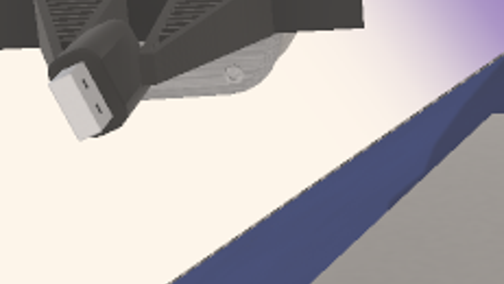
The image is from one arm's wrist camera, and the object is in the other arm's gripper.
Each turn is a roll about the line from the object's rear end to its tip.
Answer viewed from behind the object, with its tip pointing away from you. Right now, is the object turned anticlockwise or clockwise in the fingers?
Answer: Clockwise

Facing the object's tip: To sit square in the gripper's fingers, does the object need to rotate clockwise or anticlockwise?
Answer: Clockwise
